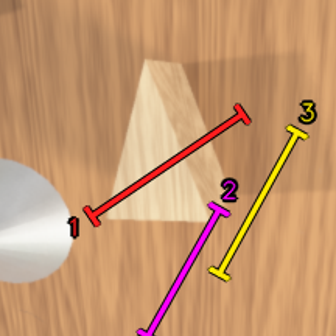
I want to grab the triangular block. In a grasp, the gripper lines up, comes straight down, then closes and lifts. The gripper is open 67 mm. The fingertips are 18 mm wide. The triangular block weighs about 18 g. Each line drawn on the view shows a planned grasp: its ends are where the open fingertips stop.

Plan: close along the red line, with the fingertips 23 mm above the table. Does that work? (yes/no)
yes
